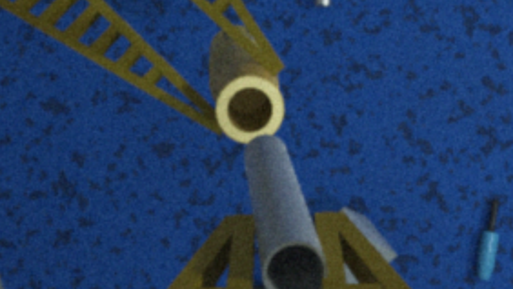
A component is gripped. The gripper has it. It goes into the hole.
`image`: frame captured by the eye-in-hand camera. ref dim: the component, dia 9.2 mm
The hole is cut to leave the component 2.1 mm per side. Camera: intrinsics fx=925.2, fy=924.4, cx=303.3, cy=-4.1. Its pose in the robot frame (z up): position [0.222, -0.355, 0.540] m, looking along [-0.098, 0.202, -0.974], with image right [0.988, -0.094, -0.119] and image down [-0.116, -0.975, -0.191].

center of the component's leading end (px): (265, 155)
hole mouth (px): (250, 109)
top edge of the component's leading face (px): (265, 133)
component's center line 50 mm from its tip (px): (283, 228)
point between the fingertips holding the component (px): (285, 224)
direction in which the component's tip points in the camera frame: [-0.10, -0.07, 0.99]
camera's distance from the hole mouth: 27.1 cm
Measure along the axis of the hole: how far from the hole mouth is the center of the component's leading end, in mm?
Unclear when looking along the axis: about 62 to 90 mm. A look from the side would help.
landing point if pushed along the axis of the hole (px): (250, 98)
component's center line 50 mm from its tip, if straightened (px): (283, 228)
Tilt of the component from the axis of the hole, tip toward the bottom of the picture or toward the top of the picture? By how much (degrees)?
0 degrees
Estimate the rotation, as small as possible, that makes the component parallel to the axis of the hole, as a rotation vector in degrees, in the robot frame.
[0, 0, 0]
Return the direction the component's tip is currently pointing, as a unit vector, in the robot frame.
[-0.19, 0.27, -0.94]
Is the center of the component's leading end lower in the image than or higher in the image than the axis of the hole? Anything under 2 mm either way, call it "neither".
higher
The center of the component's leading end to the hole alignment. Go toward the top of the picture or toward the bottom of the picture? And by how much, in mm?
down, 3 mm
